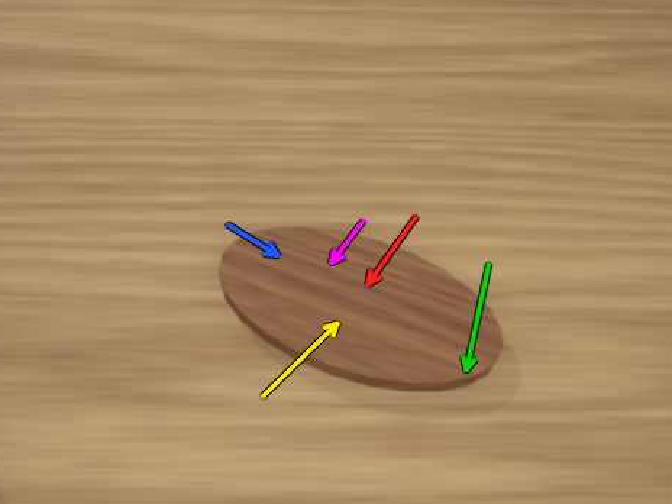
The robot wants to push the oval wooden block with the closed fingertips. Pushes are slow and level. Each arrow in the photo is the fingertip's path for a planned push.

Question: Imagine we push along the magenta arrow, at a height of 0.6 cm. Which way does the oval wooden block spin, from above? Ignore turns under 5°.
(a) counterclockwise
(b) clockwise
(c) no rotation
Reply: a
